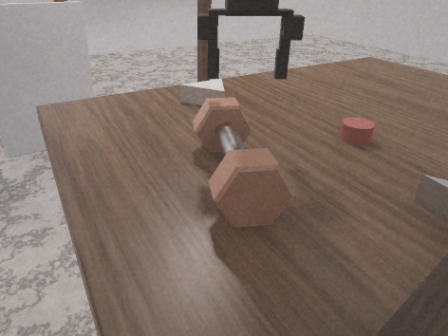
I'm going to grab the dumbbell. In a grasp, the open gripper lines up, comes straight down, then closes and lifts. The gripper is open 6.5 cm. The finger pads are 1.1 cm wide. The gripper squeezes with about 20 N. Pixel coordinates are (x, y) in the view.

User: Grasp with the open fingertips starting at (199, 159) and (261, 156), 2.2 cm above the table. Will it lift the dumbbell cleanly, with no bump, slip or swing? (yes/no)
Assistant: yes
